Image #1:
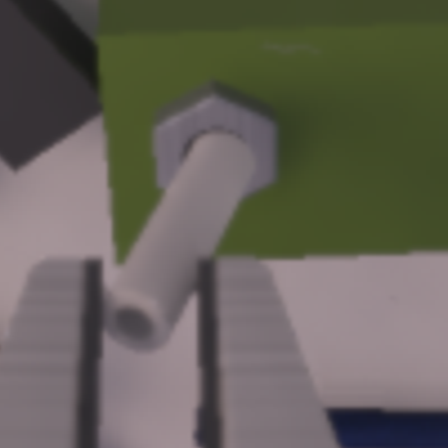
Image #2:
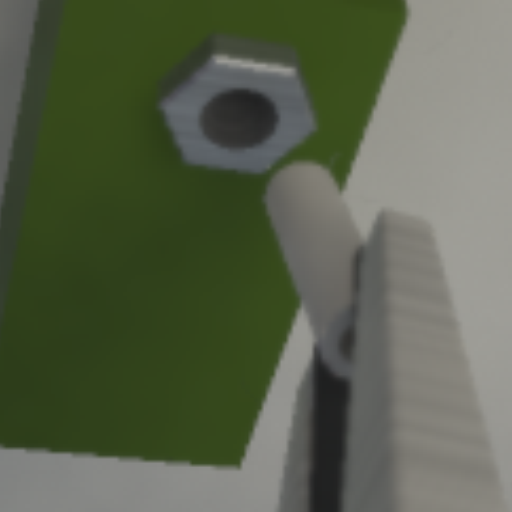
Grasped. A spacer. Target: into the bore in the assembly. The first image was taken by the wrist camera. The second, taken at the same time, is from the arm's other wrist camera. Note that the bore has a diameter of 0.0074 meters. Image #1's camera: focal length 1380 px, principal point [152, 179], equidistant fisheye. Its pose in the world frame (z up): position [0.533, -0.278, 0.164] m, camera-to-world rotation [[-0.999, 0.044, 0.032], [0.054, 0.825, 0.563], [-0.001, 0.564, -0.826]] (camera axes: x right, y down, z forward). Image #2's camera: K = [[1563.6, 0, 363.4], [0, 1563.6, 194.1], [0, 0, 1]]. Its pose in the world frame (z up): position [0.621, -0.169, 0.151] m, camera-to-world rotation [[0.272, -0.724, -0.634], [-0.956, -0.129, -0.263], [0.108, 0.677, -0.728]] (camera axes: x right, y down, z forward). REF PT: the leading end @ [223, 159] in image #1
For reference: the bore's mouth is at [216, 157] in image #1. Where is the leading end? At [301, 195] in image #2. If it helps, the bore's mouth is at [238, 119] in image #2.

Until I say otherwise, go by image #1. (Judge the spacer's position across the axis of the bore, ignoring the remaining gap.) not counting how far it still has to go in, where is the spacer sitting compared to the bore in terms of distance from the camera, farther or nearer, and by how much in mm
nearer, 5.4 mm

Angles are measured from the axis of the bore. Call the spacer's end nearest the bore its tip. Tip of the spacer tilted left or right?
Right

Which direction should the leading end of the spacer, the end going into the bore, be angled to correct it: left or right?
left

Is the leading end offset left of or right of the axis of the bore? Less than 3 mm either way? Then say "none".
none

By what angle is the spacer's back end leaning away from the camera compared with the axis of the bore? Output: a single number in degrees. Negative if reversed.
-2

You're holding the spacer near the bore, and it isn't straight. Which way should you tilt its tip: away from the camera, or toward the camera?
toward
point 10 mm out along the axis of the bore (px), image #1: [219, 210]
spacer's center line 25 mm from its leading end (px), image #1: [141, 310]
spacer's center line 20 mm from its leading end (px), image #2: [345, 299]
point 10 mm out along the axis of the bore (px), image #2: [244, 192]
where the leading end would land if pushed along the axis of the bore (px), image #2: [294, 132]
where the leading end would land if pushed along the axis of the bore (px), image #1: [219, 114]

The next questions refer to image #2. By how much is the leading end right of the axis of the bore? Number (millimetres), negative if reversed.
+5.0

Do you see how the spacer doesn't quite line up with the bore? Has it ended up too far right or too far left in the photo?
It's ended up too far right.
